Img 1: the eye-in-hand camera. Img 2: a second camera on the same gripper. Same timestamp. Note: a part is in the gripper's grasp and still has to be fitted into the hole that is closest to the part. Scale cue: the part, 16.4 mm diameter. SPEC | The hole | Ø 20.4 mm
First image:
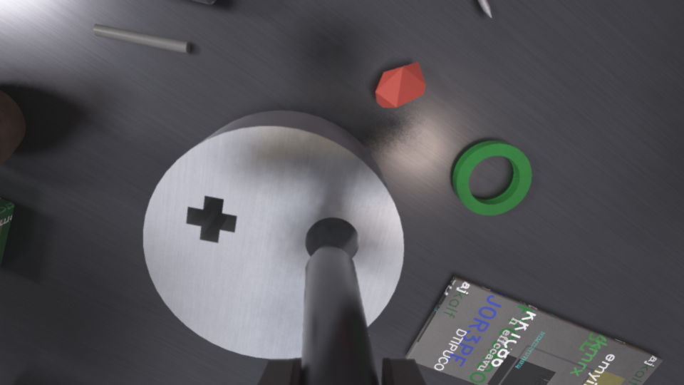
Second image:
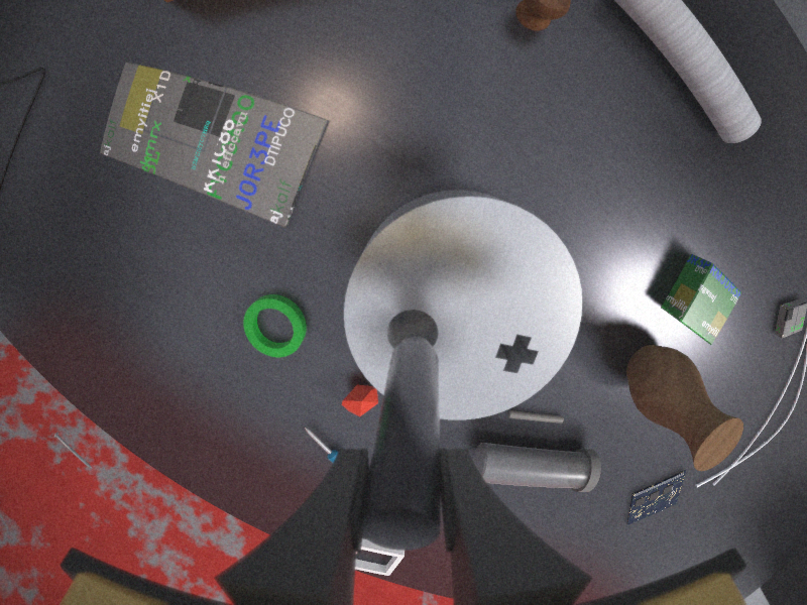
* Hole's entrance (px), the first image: (332, 242)
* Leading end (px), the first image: (329, 257)
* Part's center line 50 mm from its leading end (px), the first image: (337, 357)
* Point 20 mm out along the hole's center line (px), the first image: (332, 269)
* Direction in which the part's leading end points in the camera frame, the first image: [-0.07, -0.31, 0.95]
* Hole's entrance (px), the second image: (412, 333)
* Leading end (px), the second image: (415, 347)
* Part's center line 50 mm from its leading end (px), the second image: (407, 440)
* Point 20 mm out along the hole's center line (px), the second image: (412, 358)
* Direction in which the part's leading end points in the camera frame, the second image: [0.07, -0.38, 0.92]
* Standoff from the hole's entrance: 1.15 cm
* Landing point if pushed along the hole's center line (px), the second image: (415, 333)
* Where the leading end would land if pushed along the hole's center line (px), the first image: (329, 242)
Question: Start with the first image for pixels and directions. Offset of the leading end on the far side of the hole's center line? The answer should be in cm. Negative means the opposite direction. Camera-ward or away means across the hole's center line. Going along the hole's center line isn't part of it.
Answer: 0.00
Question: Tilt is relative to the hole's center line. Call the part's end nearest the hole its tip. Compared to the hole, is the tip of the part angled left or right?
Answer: Left.
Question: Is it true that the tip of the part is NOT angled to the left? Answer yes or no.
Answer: no
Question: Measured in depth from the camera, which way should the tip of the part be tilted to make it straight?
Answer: Toward the camera
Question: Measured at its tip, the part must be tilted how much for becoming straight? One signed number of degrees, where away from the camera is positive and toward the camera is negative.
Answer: -2°
